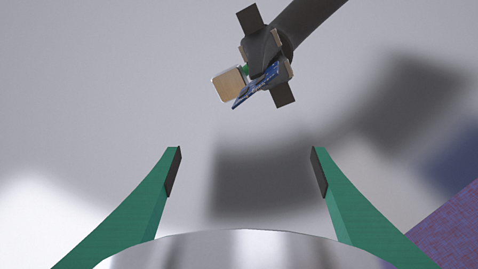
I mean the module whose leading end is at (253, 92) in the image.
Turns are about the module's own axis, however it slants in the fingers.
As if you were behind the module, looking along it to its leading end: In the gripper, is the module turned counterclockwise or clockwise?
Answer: Clockwise
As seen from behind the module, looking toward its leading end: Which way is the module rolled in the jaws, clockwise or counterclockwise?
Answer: Clockwise
